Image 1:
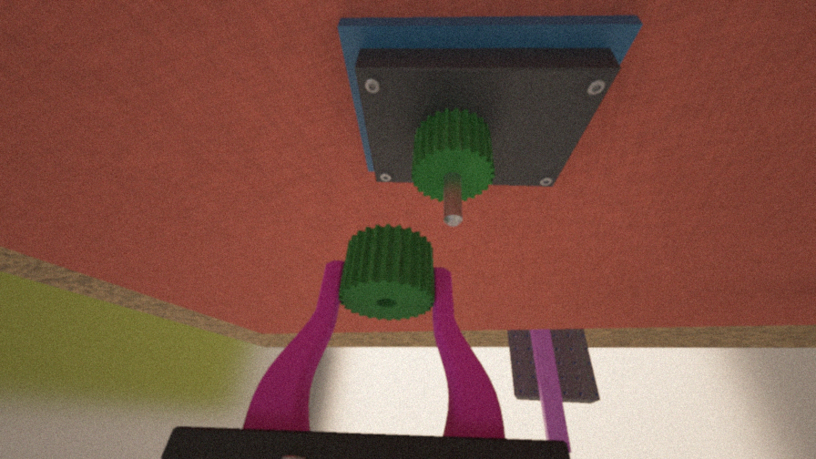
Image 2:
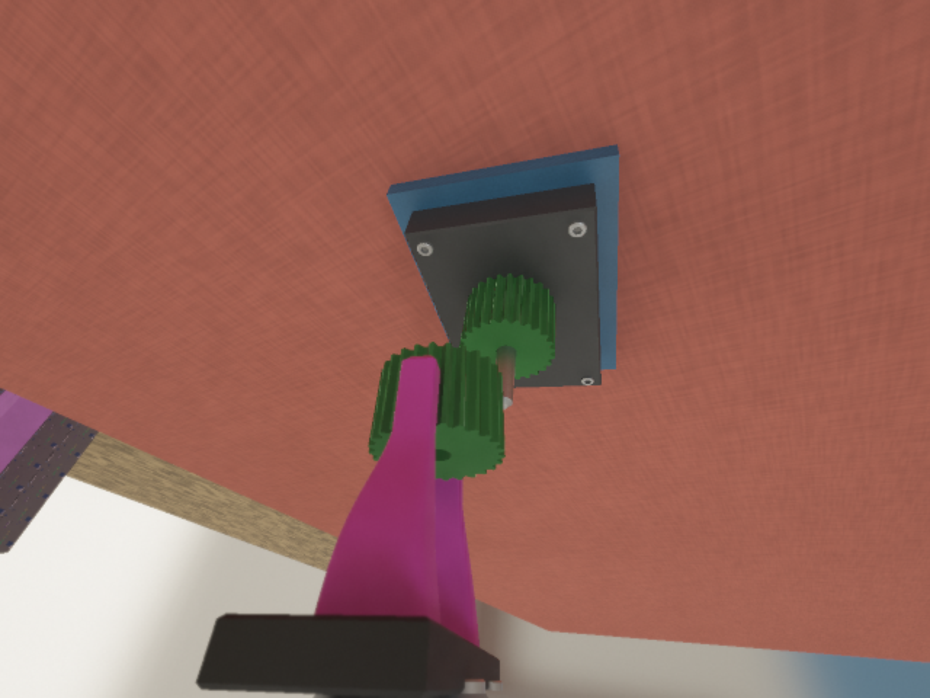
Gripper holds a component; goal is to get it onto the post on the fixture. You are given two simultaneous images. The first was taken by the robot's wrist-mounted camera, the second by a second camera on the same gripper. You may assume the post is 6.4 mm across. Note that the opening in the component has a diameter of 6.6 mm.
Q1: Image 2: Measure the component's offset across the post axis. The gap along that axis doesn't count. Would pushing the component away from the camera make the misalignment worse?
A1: No

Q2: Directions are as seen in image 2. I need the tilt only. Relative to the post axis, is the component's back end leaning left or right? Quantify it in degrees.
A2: right, 6°

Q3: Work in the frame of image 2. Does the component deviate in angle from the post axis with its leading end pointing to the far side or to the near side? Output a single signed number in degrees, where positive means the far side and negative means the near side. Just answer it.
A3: -1
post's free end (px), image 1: [453, 223]
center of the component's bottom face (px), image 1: [390, 250]
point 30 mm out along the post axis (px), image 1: [454, 311]
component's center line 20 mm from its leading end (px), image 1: [386, 301]
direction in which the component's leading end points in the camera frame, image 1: [0.03, -0.79, 0.61]
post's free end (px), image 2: [501, 406]
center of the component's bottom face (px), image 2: [442, 379]
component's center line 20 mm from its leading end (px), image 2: [437, 453]
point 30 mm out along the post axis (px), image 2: [491, 508]
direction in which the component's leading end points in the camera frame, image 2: [0.03, -0.79, 0.61]
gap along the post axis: 5.5 mm
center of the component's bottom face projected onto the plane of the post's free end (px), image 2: [445, 362]
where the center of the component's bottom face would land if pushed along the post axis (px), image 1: [391, 237]

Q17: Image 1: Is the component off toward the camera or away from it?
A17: away

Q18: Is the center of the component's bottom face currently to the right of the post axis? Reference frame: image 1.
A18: no
